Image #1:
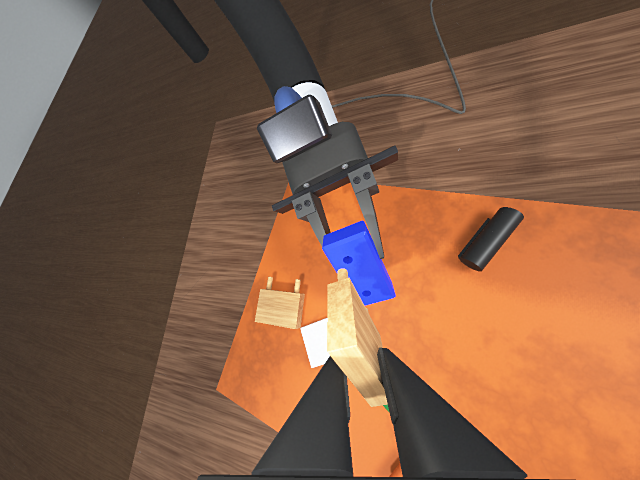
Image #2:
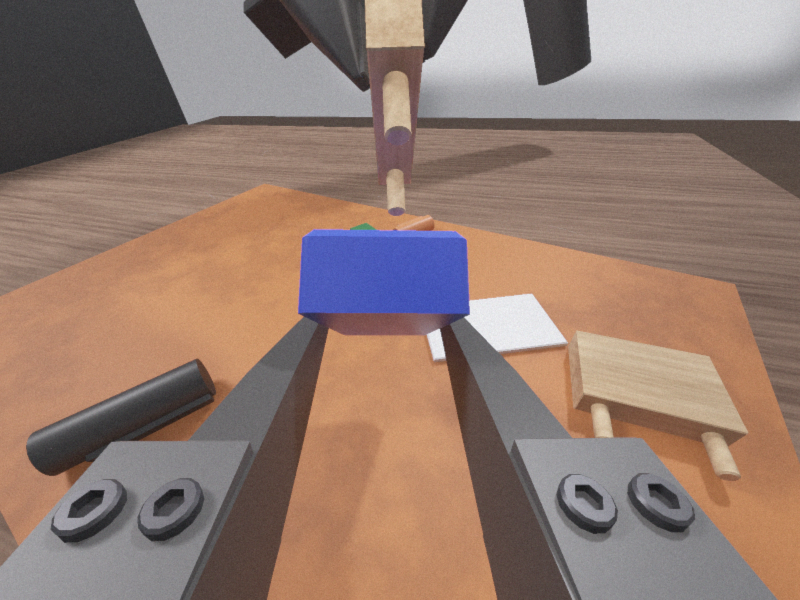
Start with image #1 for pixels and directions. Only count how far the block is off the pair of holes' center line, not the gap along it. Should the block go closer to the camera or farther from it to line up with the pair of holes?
Farther
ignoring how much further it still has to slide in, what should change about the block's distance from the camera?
make it farther
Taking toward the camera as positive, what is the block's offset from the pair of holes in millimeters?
10.2 mm
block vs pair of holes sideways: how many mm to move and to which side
3.6 mm, right
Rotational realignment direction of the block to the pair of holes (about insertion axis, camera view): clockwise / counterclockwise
counterclockwise
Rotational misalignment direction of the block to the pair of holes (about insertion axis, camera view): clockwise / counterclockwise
clockwise
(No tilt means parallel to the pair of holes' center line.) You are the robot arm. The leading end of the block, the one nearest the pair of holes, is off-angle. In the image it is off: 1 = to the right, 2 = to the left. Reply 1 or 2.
2
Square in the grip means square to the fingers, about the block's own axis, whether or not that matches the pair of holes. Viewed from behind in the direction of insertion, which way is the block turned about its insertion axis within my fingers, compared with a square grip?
Anticlockwise
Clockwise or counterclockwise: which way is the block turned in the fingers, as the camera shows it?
counterclockwise
